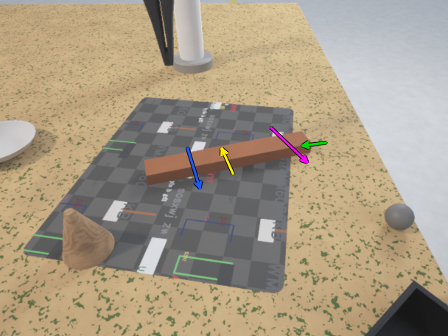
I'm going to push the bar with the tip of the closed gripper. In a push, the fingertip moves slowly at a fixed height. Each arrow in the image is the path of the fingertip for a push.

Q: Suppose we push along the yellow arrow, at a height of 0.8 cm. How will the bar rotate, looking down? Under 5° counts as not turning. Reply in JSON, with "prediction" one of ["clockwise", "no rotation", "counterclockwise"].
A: {"prediction": "clockwise"}
